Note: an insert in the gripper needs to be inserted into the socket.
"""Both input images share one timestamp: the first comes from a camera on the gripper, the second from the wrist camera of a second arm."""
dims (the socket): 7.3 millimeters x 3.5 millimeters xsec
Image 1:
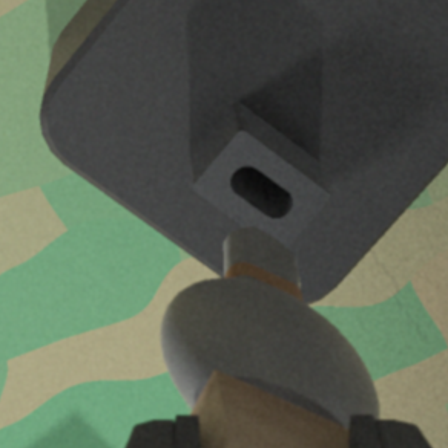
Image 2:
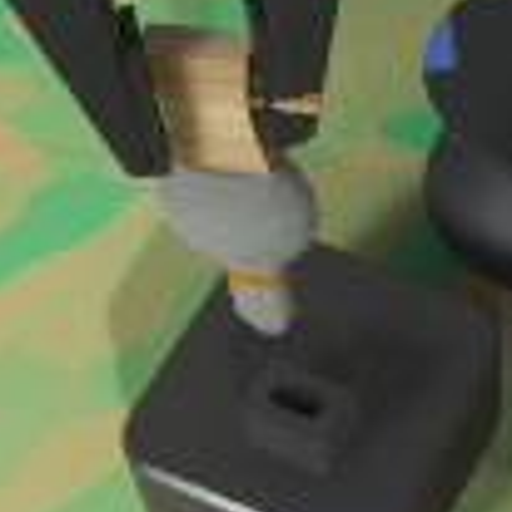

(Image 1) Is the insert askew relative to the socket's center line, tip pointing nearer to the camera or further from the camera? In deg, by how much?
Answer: 1° further
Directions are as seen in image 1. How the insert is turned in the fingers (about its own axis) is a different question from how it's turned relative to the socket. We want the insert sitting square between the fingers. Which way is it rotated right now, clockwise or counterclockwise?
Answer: Right now it's rotated clockwise, by 26°.
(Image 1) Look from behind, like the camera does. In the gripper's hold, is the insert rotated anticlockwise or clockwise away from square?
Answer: It's rotated clockwise by 26 degrees.
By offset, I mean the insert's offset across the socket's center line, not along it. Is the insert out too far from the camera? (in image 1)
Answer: No
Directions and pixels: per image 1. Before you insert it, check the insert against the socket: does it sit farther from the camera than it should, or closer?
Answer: Closer
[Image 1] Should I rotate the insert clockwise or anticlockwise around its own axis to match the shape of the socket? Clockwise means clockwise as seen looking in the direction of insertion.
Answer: clockwise
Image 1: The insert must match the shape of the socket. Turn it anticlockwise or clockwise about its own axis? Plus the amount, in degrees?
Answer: 13° clockwise
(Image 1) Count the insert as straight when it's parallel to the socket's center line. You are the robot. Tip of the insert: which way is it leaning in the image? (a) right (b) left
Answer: a
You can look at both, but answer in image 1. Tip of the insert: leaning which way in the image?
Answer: Right
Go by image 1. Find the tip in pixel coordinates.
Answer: (258, 236)
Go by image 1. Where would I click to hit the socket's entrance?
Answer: (261, 192)
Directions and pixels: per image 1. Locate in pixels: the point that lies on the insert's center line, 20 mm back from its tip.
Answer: (267, 340)
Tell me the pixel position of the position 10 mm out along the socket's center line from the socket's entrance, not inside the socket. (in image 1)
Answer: (270, 233)
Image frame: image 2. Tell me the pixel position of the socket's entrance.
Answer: (297, 399)
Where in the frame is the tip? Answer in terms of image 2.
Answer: (271, 328)
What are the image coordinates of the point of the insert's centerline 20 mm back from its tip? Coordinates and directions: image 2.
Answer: (243, 225)
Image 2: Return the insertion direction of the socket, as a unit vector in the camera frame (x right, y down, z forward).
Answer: [0.01, 0.48, 0.88]
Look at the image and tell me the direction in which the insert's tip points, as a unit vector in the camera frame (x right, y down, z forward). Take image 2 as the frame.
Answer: [0.06, 0.48, 0.87]
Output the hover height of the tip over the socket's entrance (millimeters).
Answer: 14.0
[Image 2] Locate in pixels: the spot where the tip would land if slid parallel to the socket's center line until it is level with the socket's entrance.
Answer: (283, 391)
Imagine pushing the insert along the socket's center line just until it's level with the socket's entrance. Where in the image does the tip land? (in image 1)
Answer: (247, 177)
